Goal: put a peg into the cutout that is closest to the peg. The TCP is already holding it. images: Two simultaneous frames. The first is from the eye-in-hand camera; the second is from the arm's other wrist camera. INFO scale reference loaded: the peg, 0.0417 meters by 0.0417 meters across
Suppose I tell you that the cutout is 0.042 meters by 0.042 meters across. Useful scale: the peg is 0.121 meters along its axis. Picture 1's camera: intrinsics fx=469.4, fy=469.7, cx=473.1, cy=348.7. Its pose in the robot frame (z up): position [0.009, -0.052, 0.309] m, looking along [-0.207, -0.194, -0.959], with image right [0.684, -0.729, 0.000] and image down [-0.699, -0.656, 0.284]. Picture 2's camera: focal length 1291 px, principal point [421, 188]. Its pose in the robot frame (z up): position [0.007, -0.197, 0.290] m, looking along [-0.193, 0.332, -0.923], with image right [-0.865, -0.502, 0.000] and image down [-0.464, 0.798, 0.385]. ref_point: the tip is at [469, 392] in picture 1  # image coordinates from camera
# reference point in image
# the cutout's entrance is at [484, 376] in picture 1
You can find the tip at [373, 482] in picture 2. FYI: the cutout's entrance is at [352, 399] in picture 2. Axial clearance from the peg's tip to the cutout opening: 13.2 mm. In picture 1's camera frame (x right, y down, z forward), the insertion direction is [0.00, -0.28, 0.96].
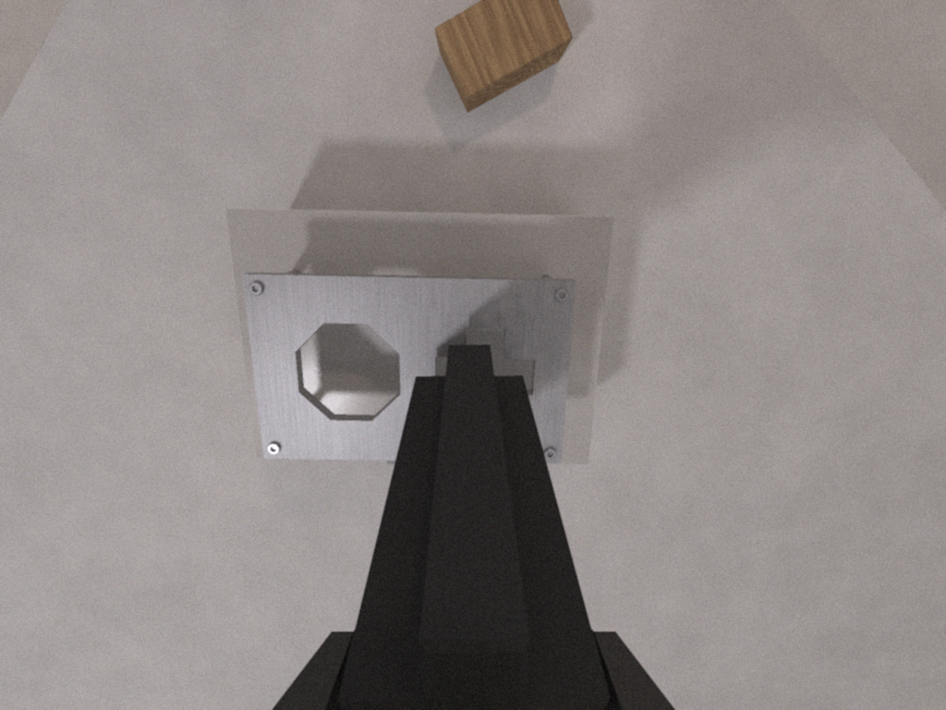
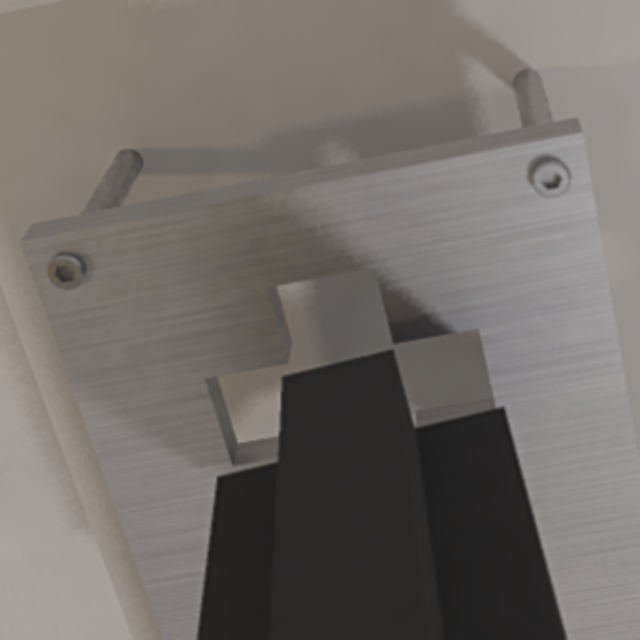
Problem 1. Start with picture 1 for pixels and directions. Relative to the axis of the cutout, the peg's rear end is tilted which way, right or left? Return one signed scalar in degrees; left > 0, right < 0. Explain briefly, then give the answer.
Tip at [469, 392]
50 mm back along its center line: [470, 467]
If it were straight, that would be at [468, 455]
The difference has a component of 2.1 px right
At about 3.37 px/mm, that's 2.1 / 3.37 = 0.6 mm
Its rear end leans asin(0.6 / 50) = 1° that way, so its tip points left
Answer: -1

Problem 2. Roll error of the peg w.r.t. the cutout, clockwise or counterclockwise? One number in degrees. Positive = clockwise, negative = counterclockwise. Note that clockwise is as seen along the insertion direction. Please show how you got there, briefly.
Across its tip, its midline runs from [419, 392] to [518, 392]
Matched to the cutout, that would run from [419, 392] to [518, 393]
So it's rolled about 1° counterclockwise
Answer: -1

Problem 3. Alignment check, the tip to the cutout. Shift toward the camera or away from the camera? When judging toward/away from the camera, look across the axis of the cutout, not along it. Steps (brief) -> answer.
Picture 1: tip at [469, 392], cutout at [484, 376]
Picture 2: tip at [373, 482], cutout at [352, 399]
Let g be the gap along the axis, d the offset away from picture 1's camera, and s the offset to the right in picture 1
s ≈ -6.4 mm
In picture 1 it looks 6.1 mm out along the axis: 0.34 g + 0.94 d + 0.04 s = 6.1
In picture 2 it looks 11.5 mm out along the axis: 0.53 g - 0.29 d - 0.8 s = 11.5
Solving: g = 13.1 mm, d = 2.0 mm
Answer: toward

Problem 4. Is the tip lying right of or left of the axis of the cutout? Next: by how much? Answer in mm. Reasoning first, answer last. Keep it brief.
Tip at [469, 392], cutout at [484, 376]
Gap along the axis ≈ 13.2 mm
Pushed straight in, it lands at [469, 381]
Its miss has a component of 15.1 px left
Scale that way ≈ 2.36 px/mm
Offset = 15.1 / 2.36 = 6.4 mm
Answer: left, 6.4 mm

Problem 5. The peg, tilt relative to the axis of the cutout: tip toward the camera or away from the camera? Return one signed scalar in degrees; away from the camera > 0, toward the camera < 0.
-5
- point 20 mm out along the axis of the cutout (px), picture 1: [485, 394]
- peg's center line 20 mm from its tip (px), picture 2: [380, 570]
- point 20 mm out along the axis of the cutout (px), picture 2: [345, 477]
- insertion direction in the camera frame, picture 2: [0.00, -0.38, 0.92]
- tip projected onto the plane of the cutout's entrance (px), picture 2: [376, 431]
